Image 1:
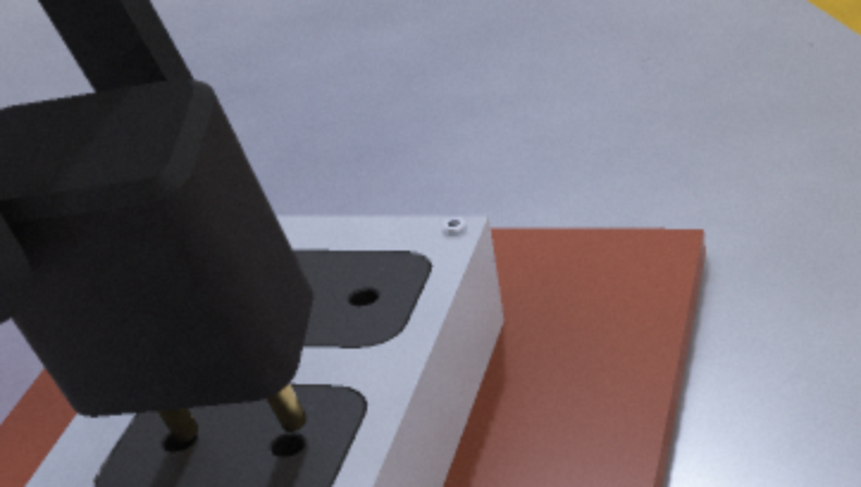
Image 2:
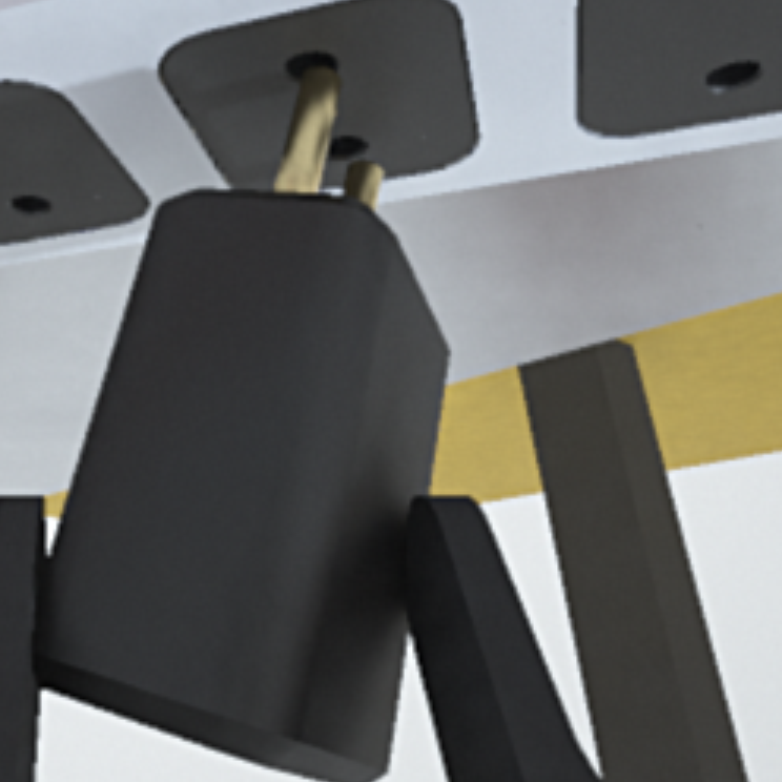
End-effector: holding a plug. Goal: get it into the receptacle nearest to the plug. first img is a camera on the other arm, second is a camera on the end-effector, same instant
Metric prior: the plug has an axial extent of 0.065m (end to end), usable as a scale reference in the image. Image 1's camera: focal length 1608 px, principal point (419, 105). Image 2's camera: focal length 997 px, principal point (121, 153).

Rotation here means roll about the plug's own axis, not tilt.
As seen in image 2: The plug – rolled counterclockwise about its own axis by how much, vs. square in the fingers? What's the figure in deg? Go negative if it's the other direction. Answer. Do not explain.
+26.3
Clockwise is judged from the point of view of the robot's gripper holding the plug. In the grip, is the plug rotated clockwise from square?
No
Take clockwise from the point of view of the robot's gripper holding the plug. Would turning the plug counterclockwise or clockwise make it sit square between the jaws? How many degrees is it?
Clockwise, 26.3°
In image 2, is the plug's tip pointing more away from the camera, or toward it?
Away
